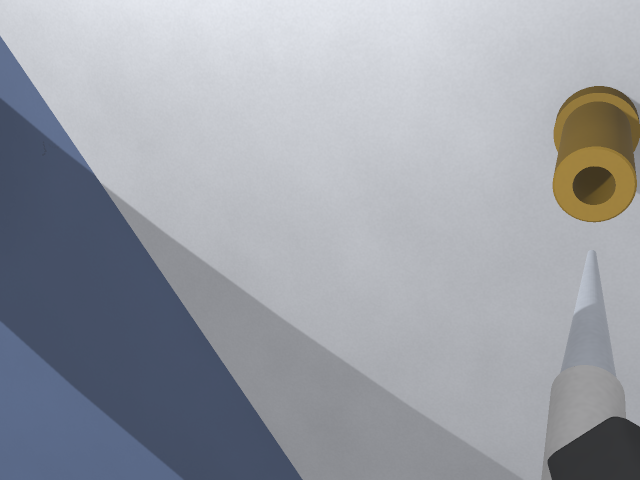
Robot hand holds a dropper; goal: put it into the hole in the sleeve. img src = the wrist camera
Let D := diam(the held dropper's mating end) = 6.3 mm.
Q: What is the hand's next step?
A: It's lined up and straight, so push it straight in.
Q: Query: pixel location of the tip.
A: (591, 253)
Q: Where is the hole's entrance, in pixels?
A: (593, 185)
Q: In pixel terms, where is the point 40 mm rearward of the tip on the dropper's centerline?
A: (587, 404)
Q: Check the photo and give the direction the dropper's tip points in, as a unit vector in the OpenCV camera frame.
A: [0.32, -0.39, 0.86]
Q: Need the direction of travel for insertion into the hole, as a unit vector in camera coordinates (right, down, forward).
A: [0.32, -0.39, 0.86]
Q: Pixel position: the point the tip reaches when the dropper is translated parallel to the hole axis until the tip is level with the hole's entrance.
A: (594, 186)
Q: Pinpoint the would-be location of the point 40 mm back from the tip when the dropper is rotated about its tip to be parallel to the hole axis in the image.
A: (586, 403)
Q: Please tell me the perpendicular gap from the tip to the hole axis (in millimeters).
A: 0.1 mm
